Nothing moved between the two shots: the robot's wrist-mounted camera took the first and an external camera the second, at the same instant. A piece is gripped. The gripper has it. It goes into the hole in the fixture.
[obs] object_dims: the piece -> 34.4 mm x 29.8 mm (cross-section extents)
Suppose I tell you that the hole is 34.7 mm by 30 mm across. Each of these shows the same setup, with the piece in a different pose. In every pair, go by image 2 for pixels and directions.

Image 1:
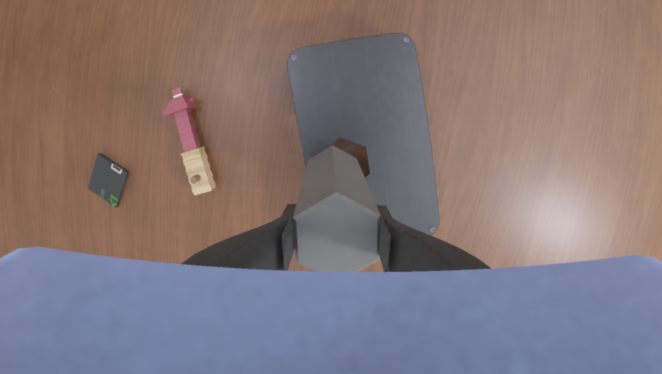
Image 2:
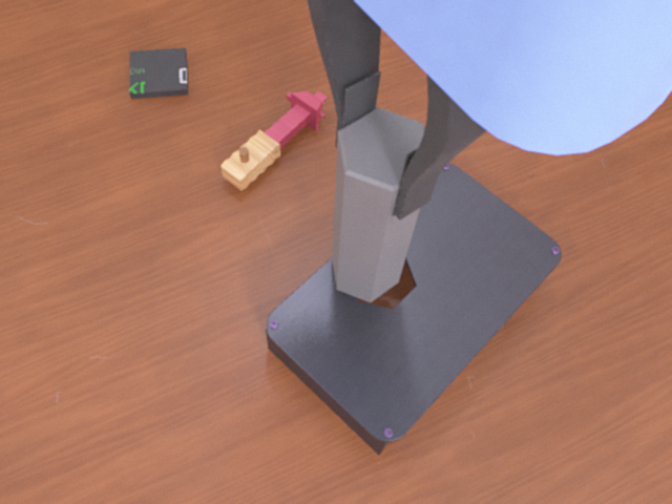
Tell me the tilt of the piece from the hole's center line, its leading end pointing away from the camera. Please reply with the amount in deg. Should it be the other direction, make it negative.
3
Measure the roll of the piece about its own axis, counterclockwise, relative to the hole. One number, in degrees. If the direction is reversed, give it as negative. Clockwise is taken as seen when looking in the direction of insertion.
-9
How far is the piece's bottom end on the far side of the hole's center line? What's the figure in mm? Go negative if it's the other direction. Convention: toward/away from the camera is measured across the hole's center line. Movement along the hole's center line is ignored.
1
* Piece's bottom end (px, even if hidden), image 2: (364, 270)
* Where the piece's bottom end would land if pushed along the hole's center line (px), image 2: (364, 271)
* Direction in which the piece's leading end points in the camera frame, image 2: [-0.02, 0.41, 0.91]

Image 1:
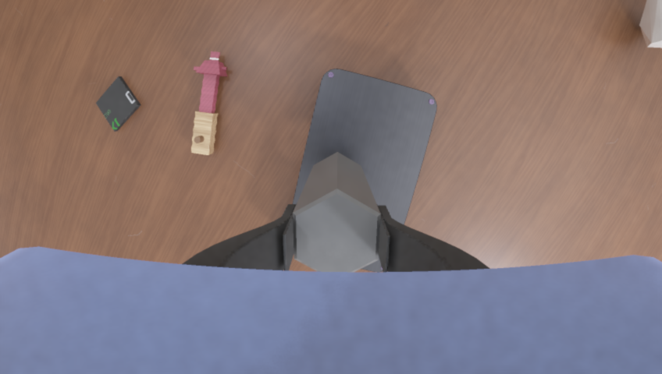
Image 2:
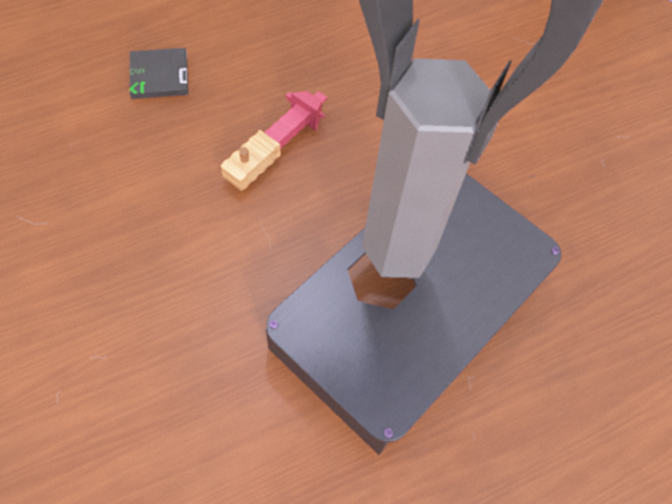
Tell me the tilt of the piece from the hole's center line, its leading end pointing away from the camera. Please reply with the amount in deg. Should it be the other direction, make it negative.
0
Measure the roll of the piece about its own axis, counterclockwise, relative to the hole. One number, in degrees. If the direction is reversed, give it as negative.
13
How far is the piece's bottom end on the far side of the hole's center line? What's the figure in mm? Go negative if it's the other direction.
6
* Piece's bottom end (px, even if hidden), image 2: (398, 249)
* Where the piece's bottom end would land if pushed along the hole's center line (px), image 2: (393, 268)
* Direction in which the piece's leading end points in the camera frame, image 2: [-0.04, 0.46, 0.89]

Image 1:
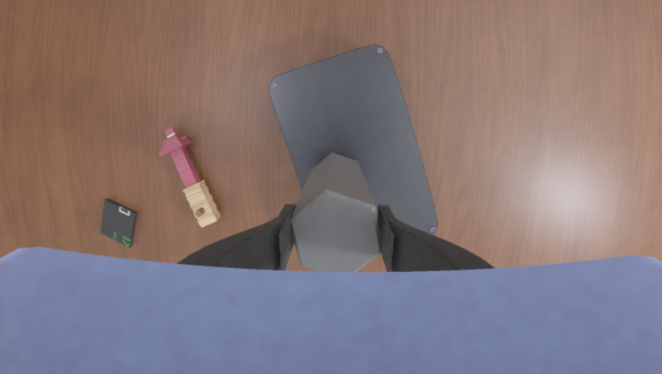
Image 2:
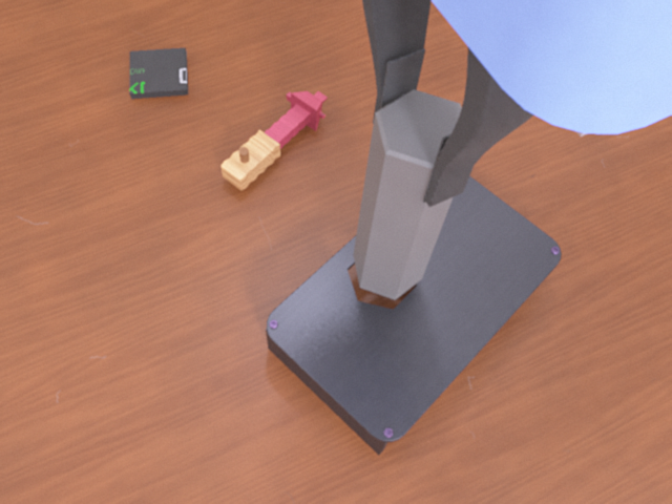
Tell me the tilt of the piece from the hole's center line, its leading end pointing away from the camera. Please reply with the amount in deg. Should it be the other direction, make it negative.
0
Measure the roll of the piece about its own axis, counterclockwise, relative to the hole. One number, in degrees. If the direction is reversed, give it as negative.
-7
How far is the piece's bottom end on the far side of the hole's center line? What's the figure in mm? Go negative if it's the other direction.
2
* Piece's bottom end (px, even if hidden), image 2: (387, 268)
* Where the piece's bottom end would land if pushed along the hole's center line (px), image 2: (385, 274)
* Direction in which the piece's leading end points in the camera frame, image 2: [-0.04, 0.46, 0.89]

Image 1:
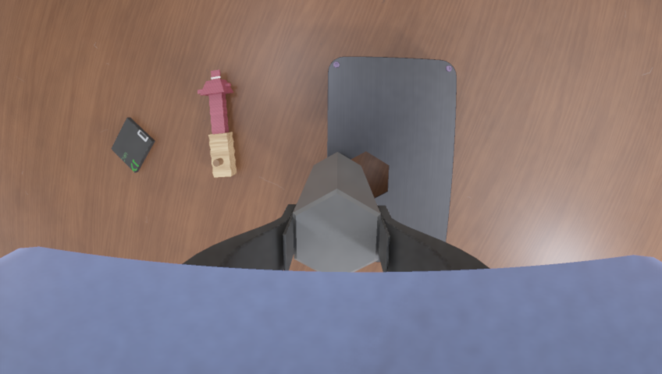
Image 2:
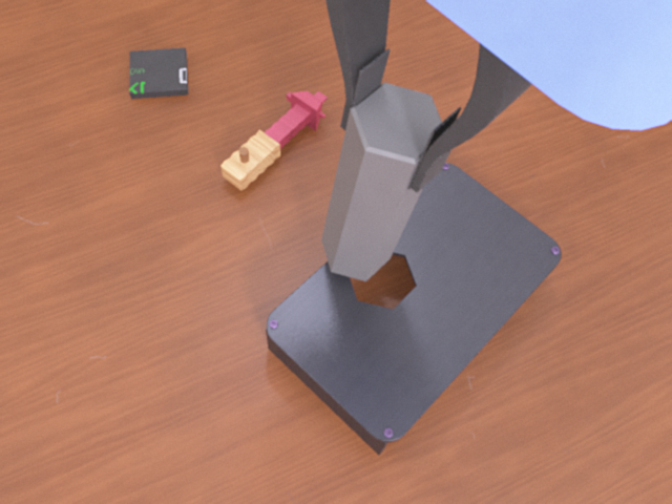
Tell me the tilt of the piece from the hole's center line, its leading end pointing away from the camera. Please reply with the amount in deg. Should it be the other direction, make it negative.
2
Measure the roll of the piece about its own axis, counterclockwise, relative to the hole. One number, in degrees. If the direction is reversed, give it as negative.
0
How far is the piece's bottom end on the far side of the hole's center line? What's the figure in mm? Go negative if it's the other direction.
9
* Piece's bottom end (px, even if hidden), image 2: (355, 250)
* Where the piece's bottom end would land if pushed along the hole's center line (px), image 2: (354, 254)
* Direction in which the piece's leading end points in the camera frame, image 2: [-0.11, 0.41, 0.91]

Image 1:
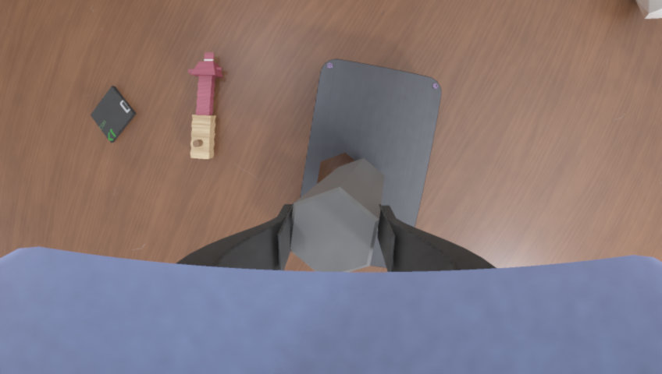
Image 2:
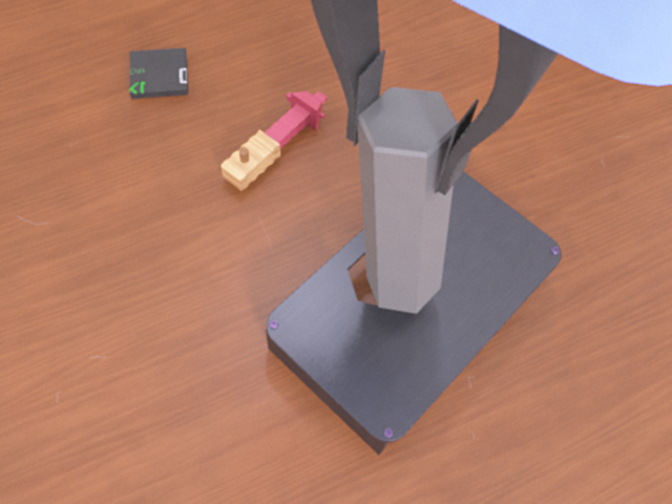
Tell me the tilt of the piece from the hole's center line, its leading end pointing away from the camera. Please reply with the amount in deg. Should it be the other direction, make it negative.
-3
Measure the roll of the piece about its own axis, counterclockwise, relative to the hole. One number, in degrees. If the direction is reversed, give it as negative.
1
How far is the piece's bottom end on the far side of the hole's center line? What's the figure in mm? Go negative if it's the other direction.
-6
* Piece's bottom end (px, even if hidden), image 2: (403, 283)
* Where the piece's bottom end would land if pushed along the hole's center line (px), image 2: (399, 293)
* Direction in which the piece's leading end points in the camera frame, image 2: [0.08, 0.54, 0.84]
